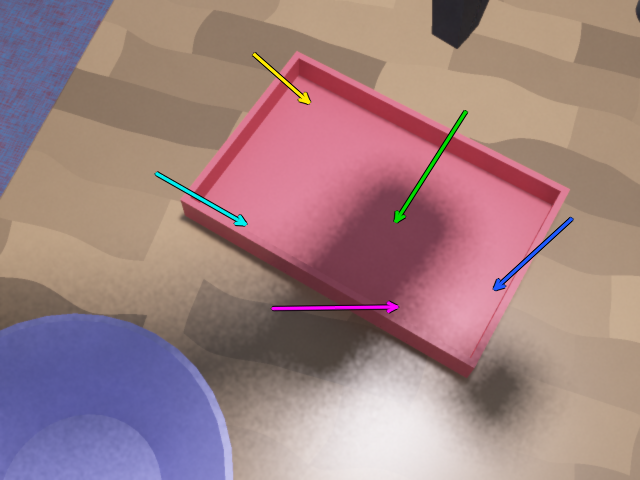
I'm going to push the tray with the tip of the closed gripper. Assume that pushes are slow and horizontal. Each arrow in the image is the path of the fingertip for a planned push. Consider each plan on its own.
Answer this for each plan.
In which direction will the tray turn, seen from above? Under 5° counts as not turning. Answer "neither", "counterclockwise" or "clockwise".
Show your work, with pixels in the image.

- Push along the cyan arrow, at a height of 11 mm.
Center of mass: (374, 206)
Path: (156, 173) to (244, 223)
Looking along the push, its line passes 53 mm right of the center of mass.
Pushing on the right turns it counterclockwise.
Answer: counterclockwise

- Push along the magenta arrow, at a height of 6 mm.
Center of mass: (374, 206)
Path: (273, 308) to (396, 306)
Looking along the push, its line passes 64 mm right of the center of mass.
Pushing on the right turns it counterclockwise.
Answer: counterclockwise
